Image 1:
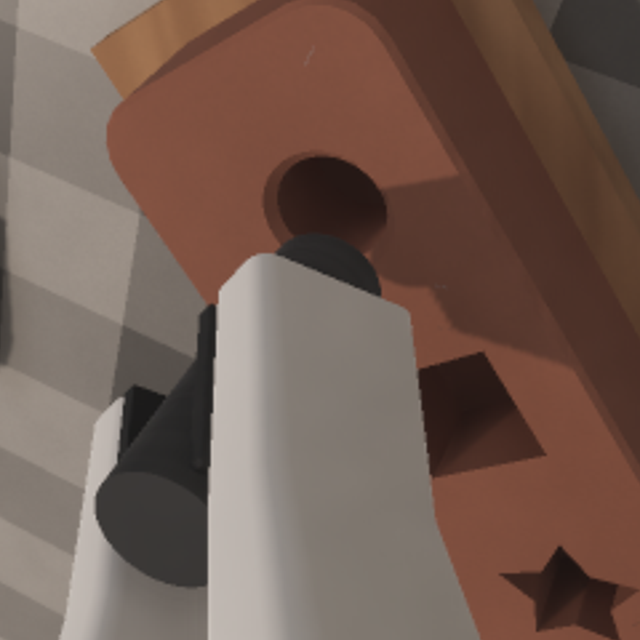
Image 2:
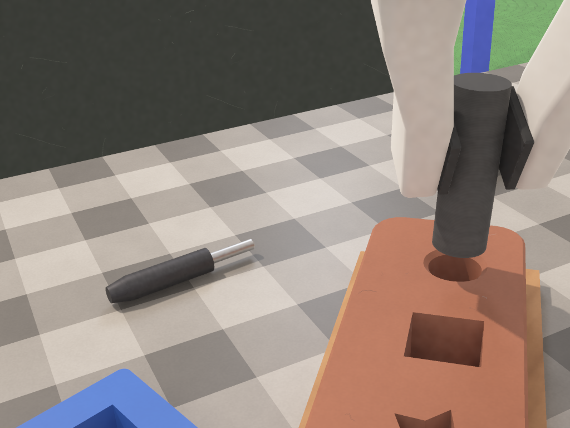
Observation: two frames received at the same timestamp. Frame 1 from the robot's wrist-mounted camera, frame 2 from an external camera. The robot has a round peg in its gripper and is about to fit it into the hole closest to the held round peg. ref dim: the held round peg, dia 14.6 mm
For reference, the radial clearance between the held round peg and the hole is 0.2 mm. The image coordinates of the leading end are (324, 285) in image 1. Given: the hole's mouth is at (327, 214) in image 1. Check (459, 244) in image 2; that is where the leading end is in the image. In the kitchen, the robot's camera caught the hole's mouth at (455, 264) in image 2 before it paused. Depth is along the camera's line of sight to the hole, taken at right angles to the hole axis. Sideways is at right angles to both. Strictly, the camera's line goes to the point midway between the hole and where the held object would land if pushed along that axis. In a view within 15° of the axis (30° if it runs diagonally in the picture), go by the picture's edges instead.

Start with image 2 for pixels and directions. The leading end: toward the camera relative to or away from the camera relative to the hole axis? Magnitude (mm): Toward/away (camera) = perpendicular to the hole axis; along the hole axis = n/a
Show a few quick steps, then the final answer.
Image 2: leading end at (459, 244), hole at (455, 264)
Image 1: leading end at (324, 285), hole at (327, 214)
Let g be the gap along the axis, d the offset away from image 2's camera, and s the offset to the right in image 2
s ≈ 0.6 mm
In image 2 it looks 5.5 mm out along the axis: 0.84 g + 0.54 d = 5.5
In image 1 it looks 4.9 mm across the axis (right is positive): -0.91 d + 0.42 s = 4.9
Solving: g = 9.8 mm, d = -5.1 mm
Final answer: toward, 5.1 mm
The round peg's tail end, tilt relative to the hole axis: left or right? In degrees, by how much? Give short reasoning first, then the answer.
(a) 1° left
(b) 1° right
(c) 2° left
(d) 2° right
Leading end at (459, 244)
30 mm back along its center line: (472, 142)
If it were straight, that would be at (467, 142)
The difference has a component of 5.1 px right
At about 4.06 px/mm, that's 5.1 / 4.06 = 1.3 mm
Its tail end leans asin(1.3 / 30) = 2° that way, so its leading end points left
Final answer: d
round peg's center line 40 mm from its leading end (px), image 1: (186, 492)
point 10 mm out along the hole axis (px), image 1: (297, 255)
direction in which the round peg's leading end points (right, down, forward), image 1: [0.44, -0.57, 0.70]
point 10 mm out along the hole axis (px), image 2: (457, 233)
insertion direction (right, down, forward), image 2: [0.04, 0.88, 0.48]
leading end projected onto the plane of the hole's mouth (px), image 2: (456, 274)
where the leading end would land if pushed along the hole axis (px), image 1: (351, 244)
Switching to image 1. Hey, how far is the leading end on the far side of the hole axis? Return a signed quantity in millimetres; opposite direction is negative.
1.8
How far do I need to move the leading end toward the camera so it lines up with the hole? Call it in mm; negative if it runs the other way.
1.8
